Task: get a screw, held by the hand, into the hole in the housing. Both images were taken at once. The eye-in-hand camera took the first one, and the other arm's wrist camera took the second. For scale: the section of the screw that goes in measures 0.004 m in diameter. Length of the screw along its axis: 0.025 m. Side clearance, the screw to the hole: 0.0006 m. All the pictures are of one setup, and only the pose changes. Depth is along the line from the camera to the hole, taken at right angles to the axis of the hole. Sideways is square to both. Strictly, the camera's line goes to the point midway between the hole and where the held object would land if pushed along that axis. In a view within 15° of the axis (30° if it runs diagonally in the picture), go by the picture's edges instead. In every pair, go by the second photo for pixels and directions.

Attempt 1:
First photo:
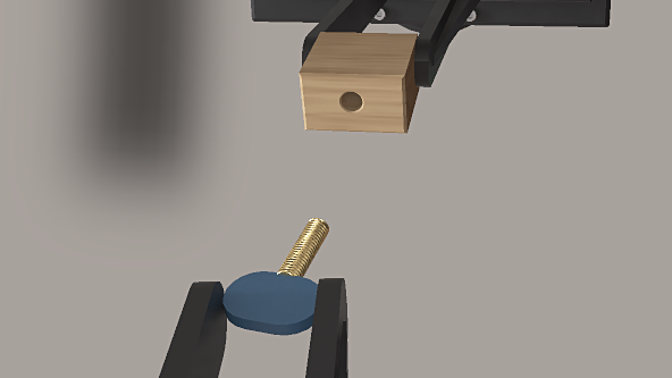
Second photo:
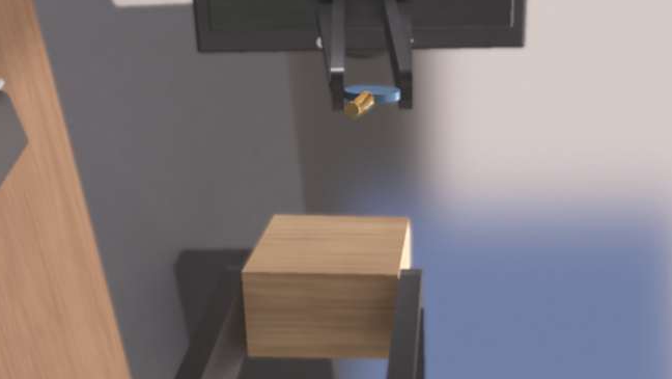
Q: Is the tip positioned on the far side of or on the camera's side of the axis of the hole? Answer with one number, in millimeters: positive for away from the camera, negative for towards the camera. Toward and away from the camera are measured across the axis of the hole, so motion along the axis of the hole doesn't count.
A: -6.1

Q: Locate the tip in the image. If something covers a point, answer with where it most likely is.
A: (352, 110)

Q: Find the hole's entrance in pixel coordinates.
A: (345, 249)

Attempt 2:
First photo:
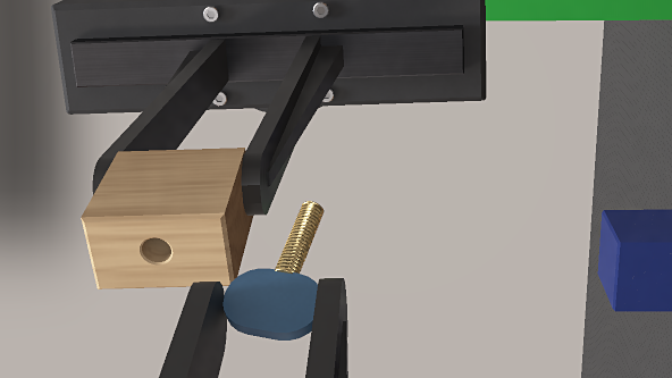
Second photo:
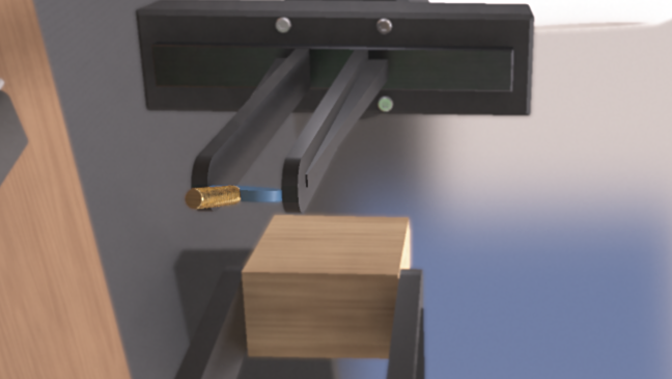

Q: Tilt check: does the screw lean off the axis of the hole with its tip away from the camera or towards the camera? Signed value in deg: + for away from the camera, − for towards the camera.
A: -8

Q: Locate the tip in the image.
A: (193, 198)

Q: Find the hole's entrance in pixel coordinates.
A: (345, 249)

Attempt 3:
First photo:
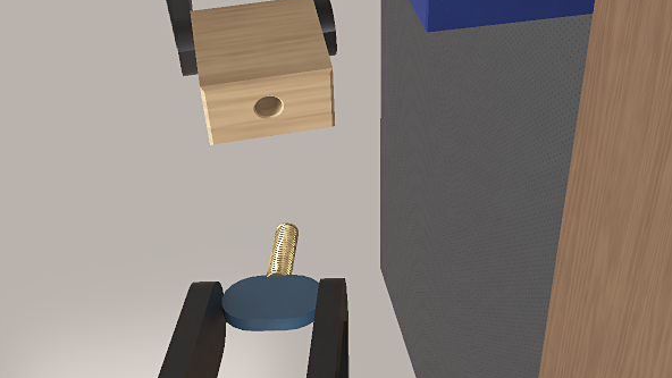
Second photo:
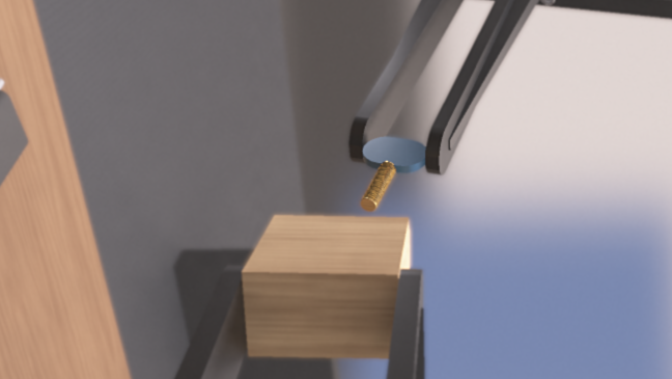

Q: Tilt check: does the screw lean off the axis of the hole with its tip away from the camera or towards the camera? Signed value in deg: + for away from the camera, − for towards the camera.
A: 21

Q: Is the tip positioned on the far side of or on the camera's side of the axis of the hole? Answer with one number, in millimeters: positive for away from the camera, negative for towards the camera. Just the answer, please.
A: 2.3

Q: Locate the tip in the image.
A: (368, 205)

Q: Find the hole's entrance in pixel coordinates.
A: (345, 249)

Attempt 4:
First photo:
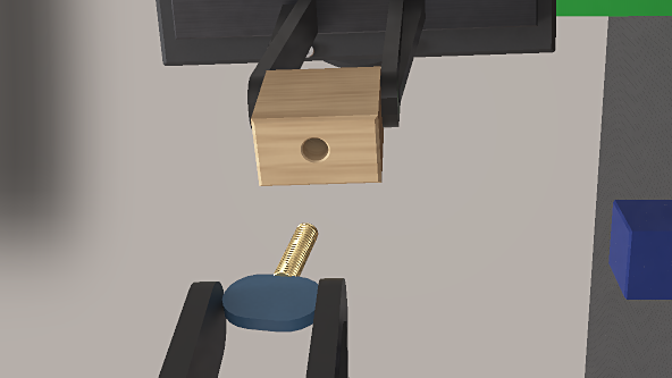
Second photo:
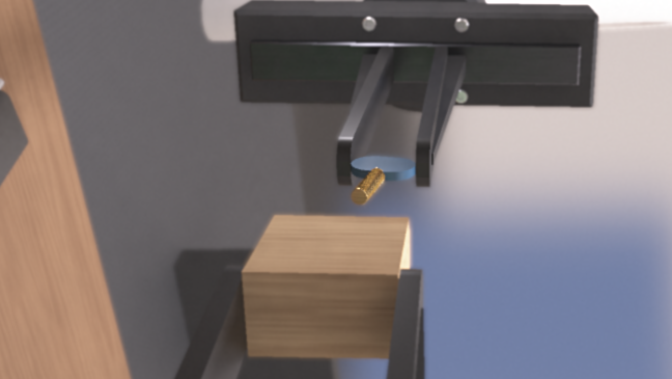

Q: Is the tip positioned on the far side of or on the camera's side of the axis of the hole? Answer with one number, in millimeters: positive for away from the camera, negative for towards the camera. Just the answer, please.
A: 0.9

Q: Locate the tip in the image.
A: (359, 197)

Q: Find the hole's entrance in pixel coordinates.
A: (345, 249)

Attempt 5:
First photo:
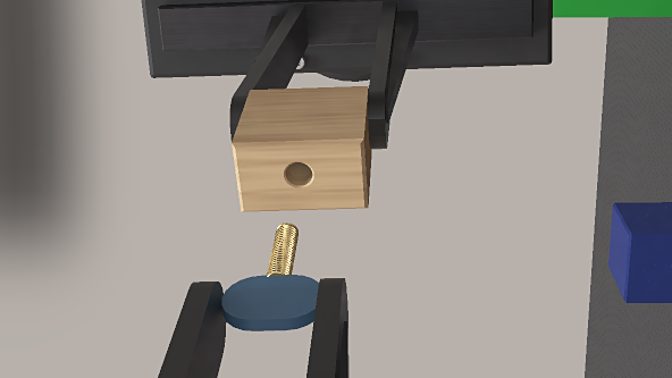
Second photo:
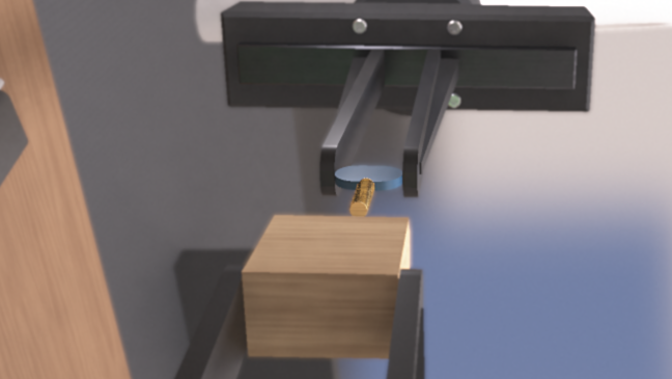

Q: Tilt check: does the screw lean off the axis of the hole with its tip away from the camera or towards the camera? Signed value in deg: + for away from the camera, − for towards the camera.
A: 0

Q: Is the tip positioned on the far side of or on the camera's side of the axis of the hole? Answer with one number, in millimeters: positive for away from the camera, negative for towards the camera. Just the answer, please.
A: 0.0

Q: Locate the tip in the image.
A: (358, 210)

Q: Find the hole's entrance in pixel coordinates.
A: (345, 249)

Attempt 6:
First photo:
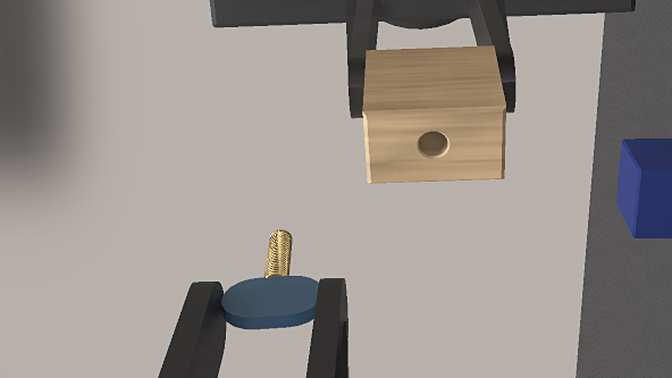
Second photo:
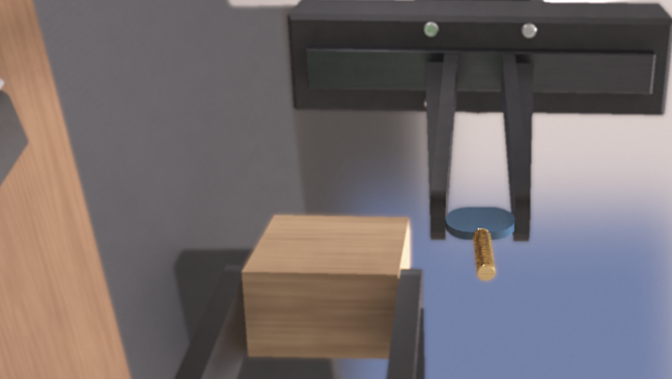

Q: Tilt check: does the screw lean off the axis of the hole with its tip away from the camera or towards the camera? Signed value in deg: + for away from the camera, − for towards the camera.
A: 8

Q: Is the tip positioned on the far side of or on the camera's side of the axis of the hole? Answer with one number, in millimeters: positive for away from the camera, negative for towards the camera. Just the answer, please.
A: 6.9

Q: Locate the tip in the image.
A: (486, 273)

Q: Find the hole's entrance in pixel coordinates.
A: (345, 249)
